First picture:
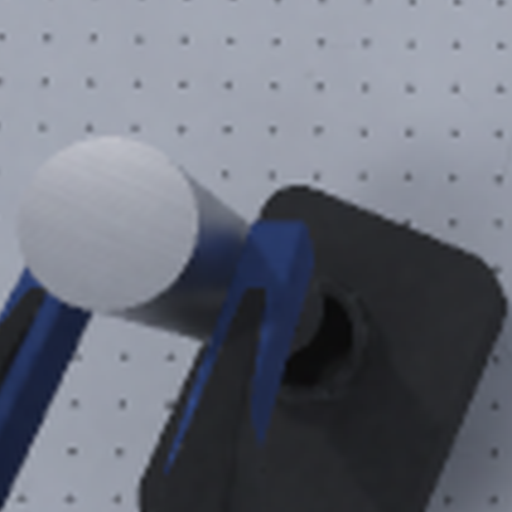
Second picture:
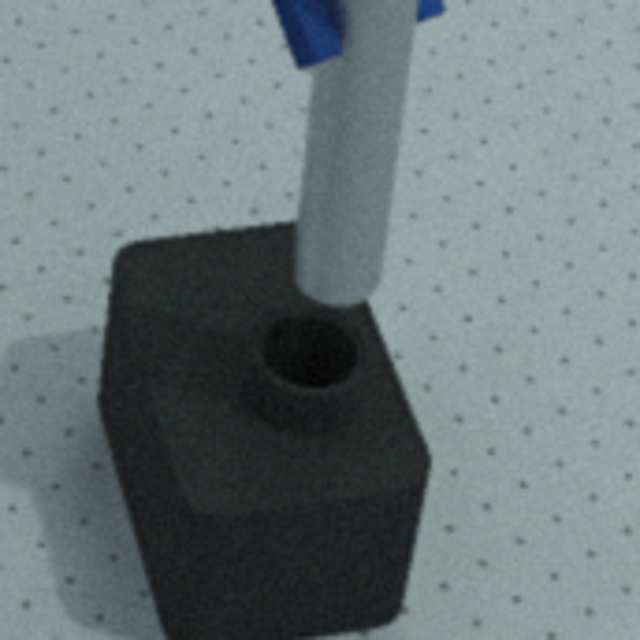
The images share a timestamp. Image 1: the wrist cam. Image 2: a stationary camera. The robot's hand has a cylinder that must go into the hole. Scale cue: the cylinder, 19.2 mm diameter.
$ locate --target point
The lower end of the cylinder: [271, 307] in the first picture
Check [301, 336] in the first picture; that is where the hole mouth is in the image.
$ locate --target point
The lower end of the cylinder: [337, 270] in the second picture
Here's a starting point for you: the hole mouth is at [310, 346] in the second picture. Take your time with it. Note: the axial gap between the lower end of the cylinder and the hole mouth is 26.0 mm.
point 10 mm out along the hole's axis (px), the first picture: [291, 333]
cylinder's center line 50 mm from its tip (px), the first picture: [211, 276]
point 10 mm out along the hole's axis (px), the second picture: [315, 313]
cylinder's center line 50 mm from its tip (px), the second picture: [357, 98]
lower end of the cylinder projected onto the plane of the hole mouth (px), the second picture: [322, 357]
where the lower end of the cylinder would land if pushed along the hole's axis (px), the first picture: [300, 318]
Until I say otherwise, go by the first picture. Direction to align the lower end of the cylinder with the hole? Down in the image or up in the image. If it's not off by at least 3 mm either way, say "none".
down
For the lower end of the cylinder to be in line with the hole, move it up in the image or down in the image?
down
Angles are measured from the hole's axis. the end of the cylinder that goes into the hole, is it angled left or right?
left
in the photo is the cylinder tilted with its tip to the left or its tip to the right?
left
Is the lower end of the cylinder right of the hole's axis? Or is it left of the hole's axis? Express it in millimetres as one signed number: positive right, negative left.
-0.4
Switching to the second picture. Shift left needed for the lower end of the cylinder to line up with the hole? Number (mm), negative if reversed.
3.0
